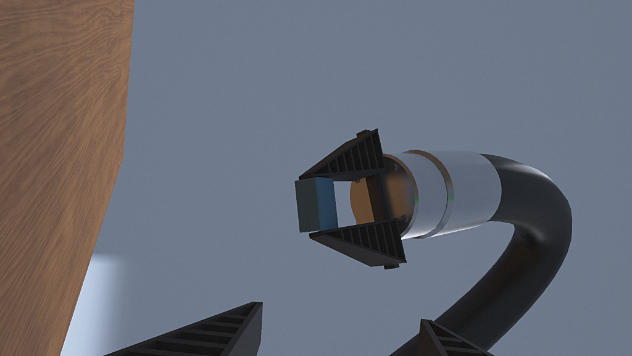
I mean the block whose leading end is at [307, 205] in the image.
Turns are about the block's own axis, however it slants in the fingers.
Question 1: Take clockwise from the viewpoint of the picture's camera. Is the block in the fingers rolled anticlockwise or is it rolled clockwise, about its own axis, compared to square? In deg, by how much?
Clockwise, 5°
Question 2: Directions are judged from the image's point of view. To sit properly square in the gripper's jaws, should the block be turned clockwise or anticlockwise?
Anticlockwise
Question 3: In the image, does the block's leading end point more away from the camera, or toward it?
Toward
